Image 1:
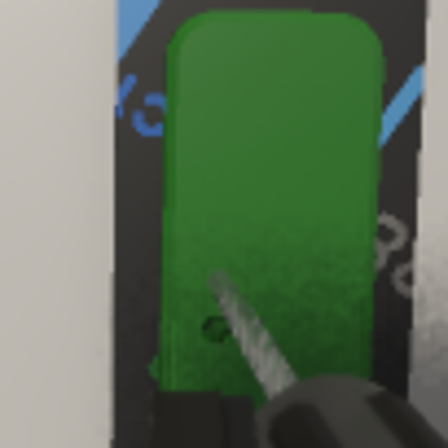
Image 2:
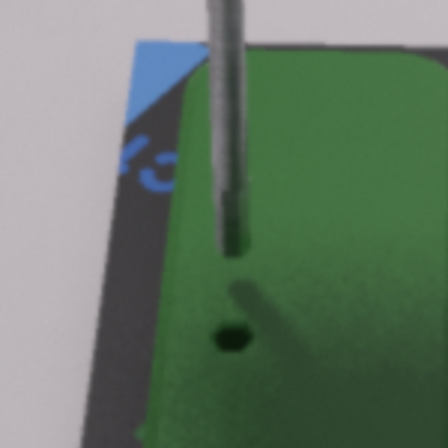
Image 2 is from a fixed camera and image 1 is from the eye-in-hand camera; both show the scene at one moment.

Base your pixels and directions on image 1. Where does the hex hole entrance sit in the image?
[216, 330]
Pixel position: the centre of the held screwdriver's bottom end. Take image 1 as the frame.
[218, 281]
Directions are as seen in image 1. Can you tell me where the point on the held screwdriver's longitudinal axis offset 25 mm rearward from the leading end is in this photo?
[241, 318]
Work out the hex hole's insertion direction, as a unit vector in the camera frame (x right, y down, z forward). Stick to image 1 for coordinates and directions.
[-0.03, -0.17, 0.99]
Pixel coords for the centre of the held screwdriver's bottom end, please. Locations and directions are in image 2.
[233, 249]
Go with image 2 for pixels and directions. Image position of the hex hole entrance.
[232, 336]
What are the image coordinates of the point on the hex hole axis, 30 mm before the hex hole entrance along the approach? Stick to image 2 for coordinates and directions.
[218, 121]
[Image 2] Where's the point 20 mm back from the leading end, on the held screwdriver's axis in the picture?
[228, 106]
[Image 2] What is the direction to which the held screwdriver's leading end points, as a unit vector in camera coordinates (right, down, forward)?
[-0.06, 0.70, 0.71]
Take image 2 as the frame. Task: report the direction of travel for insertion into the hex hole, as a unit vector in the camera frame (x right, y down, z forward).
[-0.04, 0.70, 0.71]
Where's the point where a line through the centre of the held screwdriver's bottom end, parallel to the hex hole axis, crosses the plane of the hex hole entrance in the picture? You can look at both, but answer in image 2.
[235, 279]
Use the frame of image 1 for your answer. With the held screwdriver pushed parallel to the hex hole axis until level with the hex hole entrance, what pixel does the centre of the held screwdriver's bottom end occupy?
[216, 275]
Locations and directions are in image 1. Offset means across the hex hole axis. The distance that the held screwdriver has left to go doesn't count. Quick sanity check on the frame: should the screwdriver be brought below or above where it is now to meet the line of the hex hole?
Below
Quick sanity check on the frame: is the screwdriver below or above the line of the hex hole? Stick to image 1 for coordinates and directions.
Above
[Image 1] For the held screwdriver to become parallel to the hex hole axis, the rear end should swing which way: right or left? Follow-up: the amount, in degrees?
1.2° left
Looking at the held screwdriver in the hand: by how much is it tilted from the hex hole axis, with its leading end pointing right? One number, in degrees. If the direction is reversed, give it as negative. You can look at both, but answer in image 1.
-1.2
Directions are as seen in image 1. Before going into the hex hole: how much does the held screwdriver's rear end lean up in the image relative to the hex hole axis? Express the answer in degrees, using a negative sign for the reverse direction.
-0.1
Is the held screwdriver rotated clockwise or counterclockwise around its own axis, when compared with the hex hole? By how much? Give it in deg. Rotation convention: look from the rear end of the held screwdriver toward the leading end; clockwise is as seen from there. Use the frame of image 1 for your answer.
Unclear from this view: probably between 9.0° clockwise and 19.0° counterclockwise. A closer look or another angle would help.
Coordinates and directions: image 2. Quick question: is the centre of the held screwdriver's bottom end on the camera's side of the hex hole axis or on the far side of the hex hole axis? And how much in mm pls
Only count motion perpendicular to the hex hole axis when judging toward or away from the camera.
8.2 mm to the far side
